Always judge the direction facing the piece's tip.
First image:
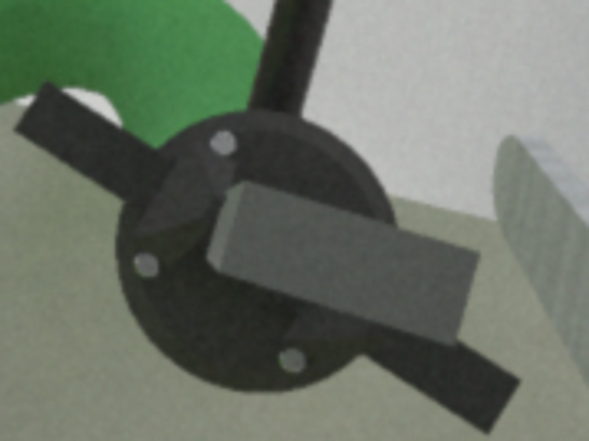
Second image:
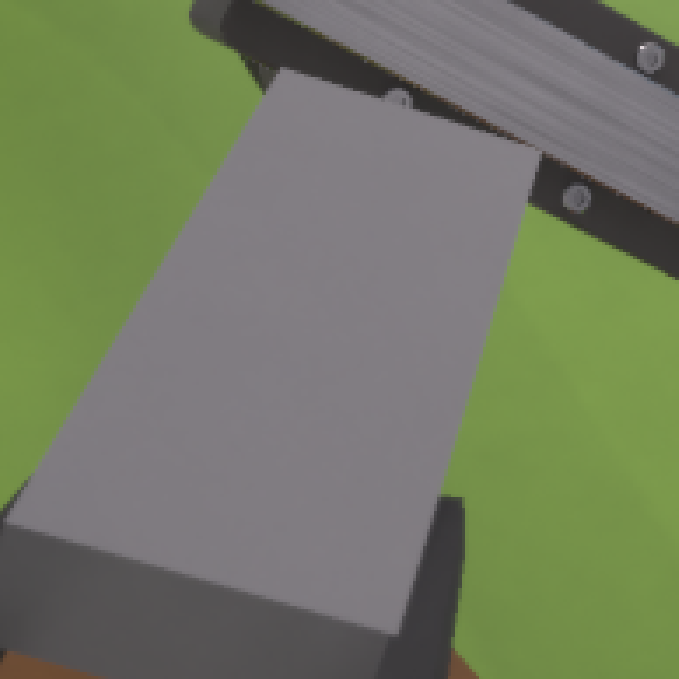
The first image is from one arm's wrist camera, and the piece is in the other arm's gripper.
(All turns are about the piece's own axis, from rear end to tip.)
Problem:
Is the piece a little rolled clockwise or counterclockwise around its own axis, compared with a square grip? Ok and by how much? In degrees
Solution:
15.6 deg counterclockwise

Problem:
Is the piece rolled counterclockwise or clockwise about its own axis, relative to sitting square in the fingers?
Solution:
counterclockwise
